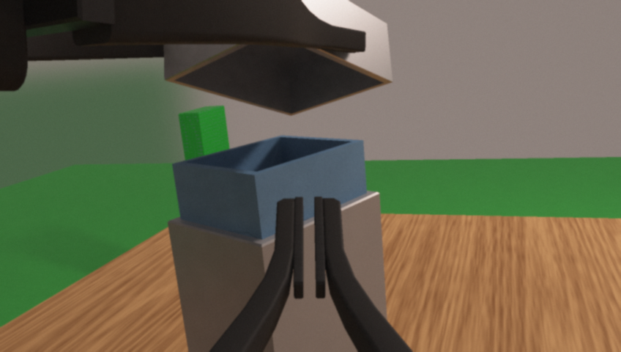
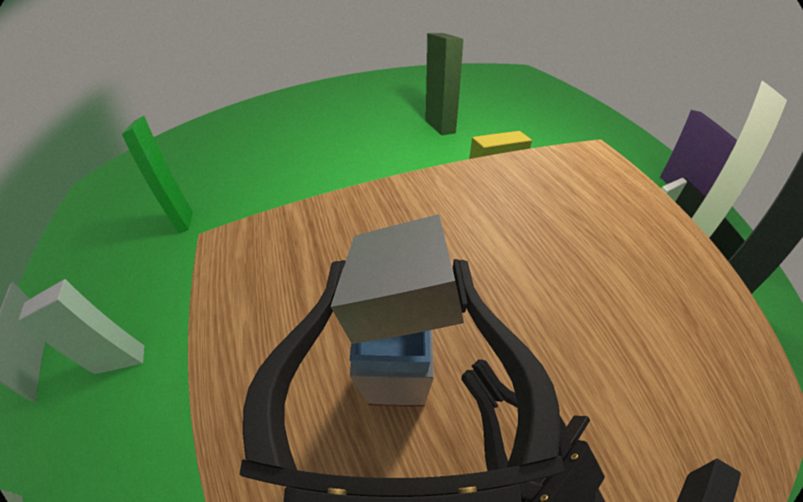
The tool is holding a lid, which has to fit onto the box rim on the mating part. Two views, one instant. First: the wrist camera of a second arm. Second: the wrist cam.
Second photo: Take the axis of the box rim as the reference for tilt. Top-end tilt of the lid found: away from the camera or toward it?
The top end is tilted 20.6° away from the camera.
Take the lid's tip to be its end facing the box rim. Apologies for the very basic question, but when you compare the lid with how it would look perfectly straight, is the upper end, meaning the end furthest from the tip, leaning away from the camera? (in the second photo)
Yes
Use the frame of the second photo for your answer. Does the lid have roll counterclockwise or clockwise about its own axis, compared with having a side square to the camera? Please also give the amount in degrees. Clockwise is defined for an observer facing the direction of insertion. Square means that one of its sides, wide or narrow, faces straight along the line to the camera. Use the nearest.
Clockwise, 11.9°
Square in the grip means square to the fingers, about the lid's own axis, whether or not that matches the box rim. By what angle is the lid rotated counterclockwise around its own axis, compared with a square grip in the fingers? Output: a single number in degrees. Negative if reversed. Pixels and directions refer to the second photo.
-1.7
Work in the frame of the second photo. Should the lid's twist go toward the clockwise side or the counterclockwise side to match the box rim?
clockwise
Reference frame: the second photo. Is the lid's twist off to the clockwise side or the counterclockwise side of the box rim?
counterclockwise
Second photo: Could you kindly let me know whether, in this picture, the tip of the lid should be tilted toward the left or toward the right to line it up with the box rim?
The tip should be tilted toward the left.
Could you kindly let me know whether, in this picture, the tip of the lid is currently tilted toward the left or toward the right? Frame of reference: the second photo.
The tip is tilted toward the right.
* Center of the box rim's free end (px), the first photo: (270, 151)
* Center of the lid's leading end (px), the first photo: (283, 81)
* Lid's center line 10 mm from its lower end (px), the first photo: (281, 53)
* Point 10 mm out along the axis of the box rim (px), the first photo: (267, 123)
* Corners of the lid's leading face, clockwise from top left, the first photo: (164, 80), (271, 28), (392, 82), (291, 116)
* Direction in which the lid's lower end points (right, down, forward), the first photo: [0.07, 0.98, -0.19]
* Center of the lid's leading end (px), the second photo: (406, 290)
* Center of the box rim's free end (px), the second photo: (391, 315)
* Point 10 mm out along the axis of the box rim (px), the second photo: (390, 307)
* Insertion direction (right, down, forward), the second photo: [0.02, 0.65, 0.76]
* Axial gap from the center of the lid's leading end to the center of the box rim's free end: 24 mm
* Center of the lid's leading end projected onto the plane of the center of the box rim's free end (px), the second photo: (406, 313)
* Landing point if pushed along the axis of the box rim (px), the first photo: (290, 152)
